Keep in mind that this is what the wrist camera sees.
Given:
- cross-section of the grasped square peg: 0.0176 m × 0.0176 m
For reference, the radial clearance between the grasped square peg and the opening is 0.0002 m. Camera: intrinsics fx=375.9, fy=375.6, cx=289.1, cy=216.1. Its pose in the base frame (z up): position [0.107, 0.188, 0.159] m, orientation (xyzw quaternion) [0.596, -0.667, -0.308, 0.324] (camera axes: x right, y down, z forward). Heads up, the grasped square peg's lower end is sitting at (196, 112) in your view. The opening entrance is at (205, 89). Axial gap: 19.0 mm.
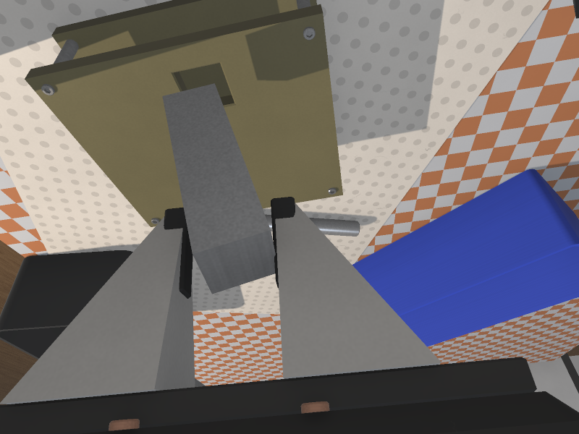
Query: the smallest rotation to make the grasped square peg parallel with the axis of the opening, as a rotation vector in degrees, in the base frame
[-15, -4, 0]
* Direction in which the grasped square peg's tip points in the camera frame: [-0.31, -0.71, 0.63]
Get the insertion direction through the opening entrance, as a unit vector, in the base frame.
[0.00, 0.00, -1.00]
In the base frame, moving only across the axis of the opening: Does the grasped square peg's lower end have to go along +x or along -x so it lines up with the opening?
-x
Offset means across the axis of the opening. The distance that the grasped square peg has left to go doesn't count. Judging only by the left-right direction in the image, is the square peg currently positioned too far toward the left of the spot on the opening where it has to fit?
Yes
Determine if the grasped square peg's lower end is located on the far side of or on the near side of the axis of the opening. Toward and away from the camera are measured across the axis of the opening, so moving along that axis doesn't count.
Near side
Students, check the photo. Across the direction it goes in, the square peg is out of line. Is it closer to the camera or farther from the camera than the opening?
Closer
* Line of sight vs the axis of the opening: 35 deg
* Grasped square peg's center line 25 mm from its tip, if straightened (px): (189, 163)
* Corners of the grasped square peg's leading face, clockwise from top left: (162, 96), (214, 83), (225, 126), (178, 139)
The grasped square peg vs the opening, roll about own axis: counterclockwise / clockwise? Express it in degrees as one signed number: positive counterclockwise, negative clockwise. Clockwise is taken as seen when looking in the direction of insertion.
-6
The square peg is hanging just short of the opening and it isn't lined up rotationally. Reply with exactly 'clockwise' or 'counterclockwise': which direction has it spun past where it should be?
clockwise
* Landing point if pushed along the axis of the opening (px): (200, 80)
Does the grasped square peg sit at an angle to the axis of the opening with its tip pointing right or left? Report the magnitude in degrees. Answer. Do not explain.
12 deg left
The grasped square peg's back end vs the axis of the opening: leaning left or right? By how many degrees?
12 deg right
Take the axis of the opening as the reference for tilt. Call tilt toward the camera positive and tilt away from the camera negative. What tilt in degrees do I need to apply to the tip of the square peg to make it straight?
+9°
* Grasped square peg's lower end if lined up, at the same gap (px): (201, 121)
